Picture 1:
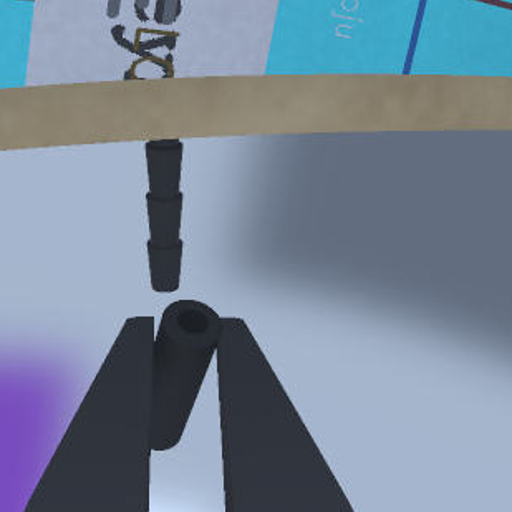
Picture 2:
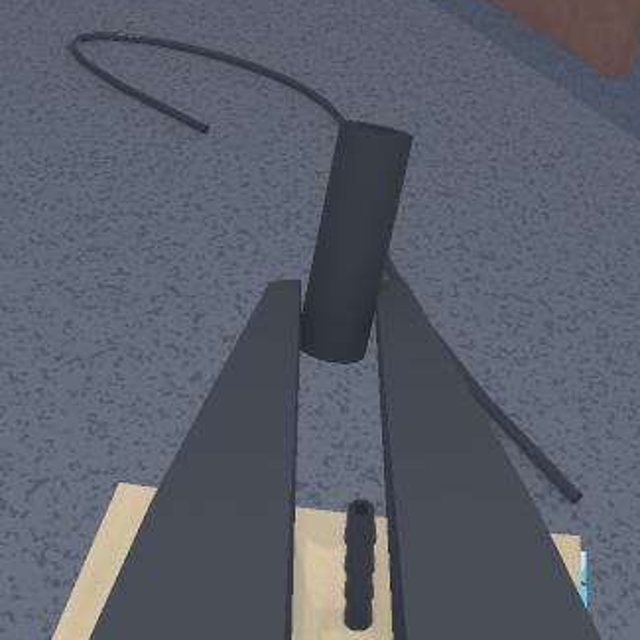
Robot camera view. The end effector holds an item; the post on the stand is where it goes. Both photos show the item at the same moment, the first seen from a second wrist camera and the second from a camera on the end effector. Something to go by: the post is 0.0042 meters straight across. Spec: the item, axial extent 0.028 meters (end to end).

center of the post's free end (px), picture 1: (165, 286)
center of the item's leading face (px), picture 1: (192, 321)
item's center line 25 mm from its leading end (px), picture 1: (160, 417)
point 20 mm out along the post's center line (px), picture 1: (166, 419)
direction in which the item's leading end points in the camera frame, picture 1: [0.20, -0.64, -0.74]
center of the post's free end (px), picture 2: (361, 509)
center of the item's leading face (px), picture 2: (330, 350)
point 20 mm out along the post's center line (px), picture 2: (363, 389)
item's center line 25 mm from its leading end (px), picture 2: (371, 157)
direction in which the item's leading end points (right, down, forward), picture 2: [-0.19, 0.94, 0.28]
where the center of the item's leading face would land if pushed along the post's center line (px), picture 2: (330, 428)
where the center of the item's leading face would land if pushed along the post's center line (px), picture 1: (193, 235)

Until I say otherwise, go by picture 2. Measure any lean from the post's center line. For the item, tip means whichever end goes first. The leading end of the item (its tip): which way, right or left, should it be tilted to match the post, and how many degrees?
Right, 11°

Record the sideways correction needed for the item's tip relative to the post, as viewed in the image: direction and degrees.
Right, 11°

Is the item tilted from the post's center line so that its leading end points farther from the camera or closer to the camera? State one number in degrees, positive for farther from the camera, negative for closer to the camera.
-19

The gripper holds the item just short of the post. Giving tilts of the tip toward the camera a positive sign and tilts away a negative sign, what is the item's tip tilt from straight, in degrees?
+19°

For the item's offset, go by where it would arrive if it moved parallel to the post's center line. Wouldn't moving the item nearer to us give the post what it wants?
Yes

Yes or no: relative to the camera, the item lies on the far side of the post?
Yes

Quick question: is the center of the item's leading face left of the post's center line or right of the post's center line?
left

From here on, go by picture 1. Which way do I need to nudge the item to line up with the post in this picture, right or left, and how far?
Left, 4 mm

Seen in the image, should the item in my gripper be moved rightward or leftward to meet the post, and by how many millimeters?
Leftward, 4 mm
